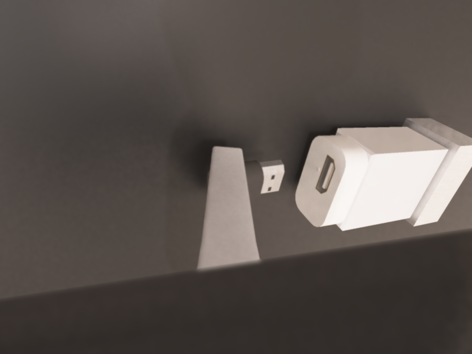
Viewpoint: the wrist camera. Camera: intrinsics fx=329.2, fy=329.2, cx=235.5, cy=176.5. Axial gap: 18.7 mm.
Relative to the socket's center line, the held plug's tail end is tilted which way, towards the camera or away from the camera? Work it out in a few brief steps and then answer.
Leading end at (279,177)
10 mm back along its center line: (254,181)
If it were straight, that would be at (256,179)
The difference has a component of 1.7 px away from the camera
At about 1.31 px/mm, that's 1.7 / 1.31 = 1.3 mm
Its tail end leans asin(1.3 / 10) = 7° that way, so its leading end points towards the camera
=> Away
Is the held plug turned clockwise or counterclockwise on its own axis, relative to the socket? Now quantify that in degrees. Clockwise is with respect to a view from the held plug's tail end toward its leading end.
Clockwise, 11 degrees
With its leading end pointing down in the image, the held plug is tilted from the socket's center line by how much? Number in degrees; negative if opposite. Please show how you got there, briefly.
Leading end at (279,177)
10 mm back along its center line: (254,181)
If it were straight, that would be at (256,179)
The difference has a component of 1.2 px down in the image
At about 2.75 px/mm, that's 1.2 / 2.75 = 0.4 mm
Its tail end leans asin(0.4 / 10) = 2° that way, so its leading end points up in the image
=> -2
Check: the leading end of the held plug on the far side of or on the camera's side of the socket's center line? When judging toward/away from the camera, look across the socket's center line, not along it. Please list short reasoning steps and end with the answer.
Leading end at (279,177), socket at (326,176)
Gap along the axis ≈ 18.7 mm
Pushed straight in, it lands at (319,173)
Its miss has a component of 6.5 px away from the camera
Scale that way ≈ 1.68 px/mm
Offset = 6.5 / 1.68 = 3.9 mm
=> Far side
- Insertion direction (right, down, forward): [0.90, -0.08, 0.42]
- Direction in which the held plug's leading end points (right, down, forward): [0.94, -0.13, 0.30]
